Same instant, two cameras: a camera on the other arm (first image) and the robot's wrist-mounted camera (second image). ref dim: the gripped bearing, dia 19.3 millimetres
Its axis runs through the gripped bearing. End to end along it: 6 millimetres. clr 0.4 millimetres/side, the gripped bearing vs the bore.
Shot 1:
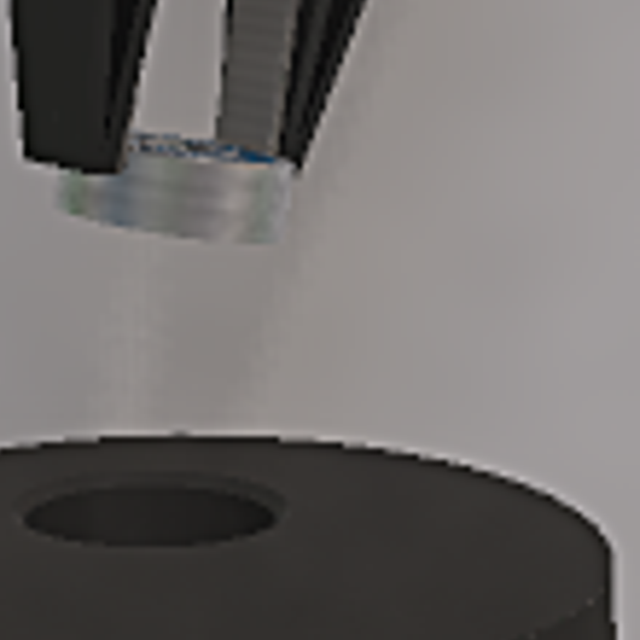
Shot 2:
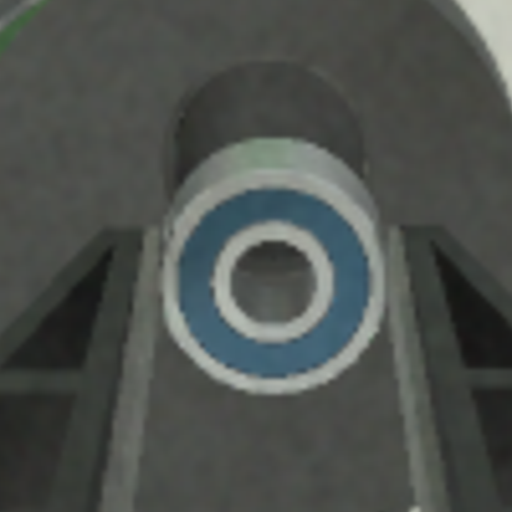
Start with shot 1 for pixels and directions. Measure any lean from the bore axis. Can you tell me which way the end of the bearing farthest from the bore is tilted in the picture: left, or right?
Right
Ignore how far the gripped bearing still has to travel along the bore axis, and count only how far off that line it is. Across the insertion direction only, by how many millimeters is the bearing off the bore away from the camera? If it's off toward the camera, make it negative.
+1.8 mm
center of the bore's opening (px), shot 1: (150, 505)
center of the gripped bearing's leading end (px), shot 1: (168, 220)
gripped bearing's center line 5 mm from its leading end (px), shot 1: (177, 158)
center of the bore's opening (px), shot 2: (267, 162)
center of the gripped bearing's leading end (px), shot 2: (273, 245)
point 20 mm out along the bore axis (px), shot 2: (250, 237)
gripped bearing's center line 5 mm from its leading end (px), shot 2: (273, 276)
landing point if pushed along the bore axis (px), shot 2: (288, 162)
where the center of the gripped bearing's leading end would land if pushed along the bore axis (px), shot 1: (166, 499)
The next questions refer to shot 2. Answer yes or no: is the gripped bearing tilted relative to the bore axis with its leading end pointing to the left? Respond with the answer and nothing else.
yes
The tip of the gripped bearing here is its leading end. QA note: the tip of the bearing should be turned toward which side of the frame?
Right
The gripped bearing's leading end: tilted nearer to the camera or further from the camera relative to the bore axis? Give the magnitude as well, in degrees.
nearer, 6°
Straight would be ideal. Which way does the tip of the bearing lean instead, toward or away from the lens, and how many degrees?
Toward the lens, 6°
